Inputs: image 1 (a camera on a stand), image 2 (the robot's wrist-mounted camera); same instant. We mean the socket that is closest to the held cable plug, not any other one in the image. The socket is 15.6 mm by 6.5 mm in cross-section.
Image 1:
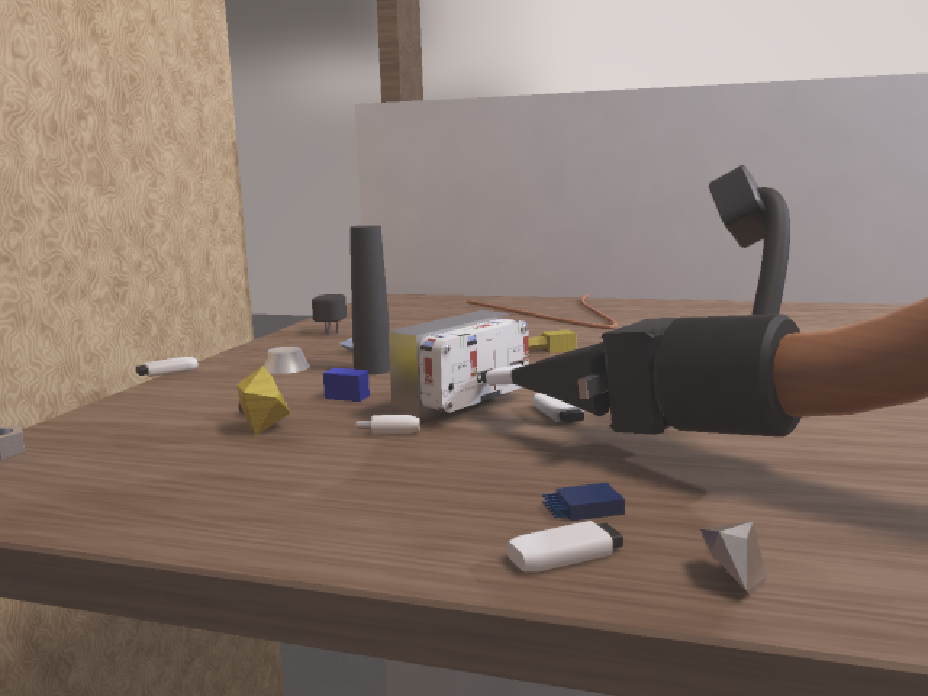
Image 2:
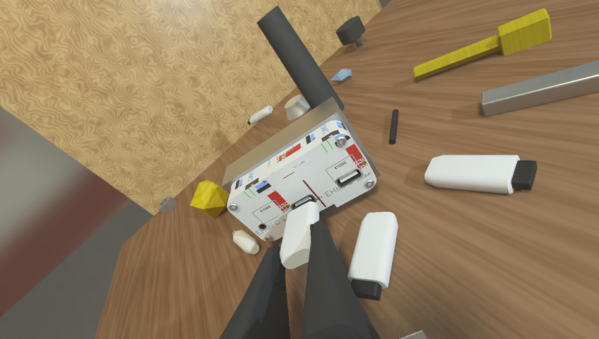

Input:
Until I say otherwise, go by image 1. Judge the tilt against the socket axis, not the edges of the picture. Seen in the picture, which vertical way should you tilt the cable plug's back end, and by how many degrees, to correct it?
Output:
Down, 11°
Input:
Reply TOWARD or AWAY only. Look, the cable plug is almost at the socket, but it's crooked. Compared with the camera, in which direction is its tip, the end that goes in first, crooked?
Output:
AWAY
